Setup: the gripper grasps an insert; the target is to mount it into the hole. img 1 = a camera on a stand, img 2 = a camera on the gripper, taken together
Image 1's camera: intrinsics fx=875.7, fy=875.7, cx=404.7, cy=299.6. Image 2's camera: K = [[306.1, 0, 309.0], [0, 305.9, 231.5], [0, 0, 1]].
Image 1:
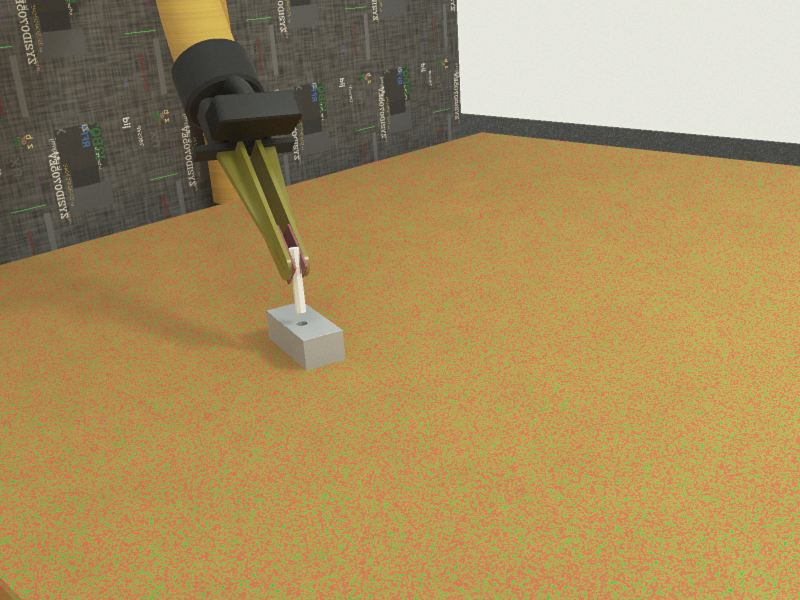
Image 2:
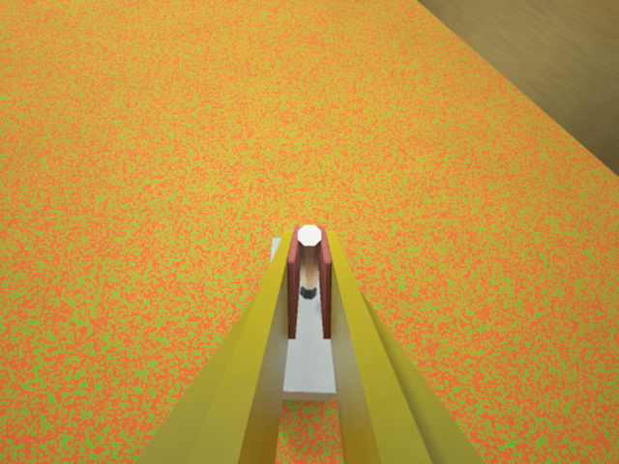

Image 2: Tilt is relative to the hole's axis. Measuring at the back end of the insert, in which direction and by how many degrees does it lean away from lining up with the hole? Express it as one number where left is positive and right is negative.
+2.2°
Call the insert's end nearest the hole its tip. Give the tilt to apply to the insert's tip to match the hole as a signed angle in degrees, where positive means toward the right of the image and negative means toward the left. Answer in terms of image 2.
-2.2°
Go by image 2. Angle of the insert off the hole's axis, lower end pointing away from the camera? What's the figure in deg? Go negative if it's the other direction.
+9.0
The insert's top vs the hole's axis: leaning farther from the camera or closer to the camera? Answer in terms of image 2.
closer
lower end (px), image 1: (301, 312)
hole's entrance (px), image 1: (301, 323)
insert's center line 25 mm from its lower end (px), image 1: (297, 280)
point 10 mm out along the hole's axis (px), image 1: (300, 311)
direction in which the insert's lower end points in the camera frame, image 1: [0.09, 0.97, 0.21]
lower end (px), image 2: (309, 281)
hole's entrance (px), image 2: (308, 291)
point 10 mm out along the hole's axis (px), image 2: (309, 282)
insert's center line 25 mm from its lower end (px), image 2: (309, 263)
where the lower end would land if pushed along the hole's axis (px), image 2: (308, 290)
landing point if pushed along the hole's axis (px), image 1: (302, 323)
